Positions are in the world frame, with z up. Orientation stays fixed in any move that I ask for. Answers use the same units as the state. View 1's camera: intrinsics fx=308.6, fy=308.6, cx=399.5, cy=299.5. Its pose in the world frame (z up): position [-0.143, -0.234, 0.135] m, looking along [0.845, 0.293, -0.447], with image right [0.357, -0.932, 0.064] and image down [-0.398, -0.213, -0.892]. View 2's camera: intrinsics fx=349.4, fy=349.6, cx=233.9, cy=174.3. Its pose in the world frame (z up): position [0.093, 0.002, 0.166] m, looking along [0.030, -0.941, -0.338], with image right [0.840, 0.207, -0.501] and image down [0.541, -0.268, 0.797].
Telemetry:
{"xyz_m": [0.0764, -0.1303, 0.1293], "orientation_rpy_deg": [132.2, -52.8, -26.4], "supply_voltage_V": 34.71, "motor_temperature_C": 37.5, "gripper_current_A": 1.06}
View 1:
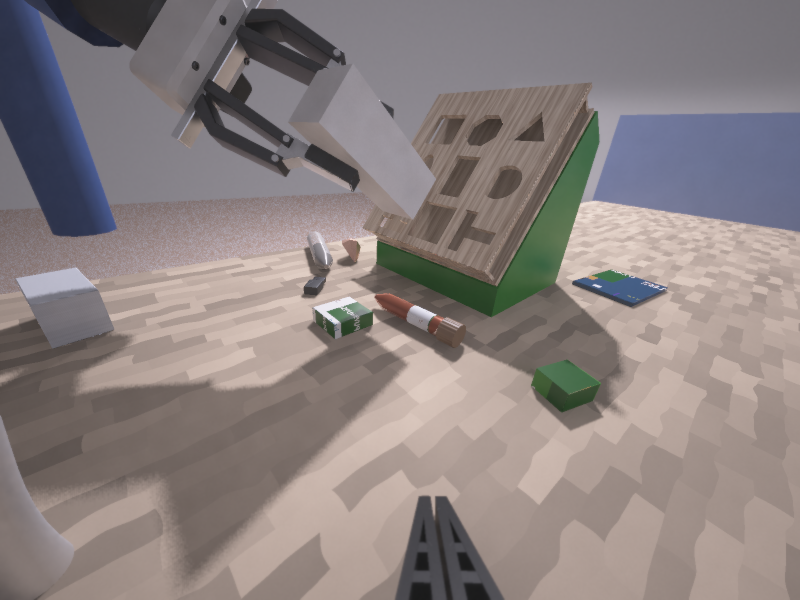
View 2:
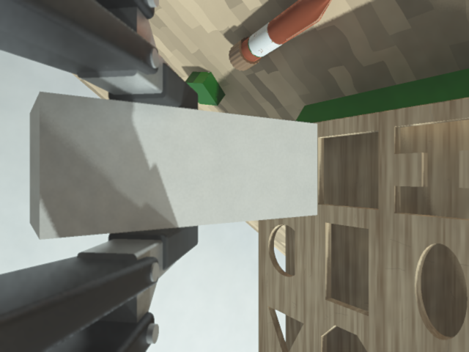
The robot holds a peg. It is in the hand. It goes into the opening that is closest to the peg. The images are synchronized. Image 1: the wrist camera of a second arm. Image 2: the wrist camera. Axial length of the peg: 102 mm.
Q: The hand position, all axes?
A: [0.0764, -0.1303, 0.1293]
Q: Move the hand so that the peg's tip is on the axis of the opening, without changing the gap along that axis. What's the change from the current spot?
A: [0.0000, 0.0000, 0.0000]
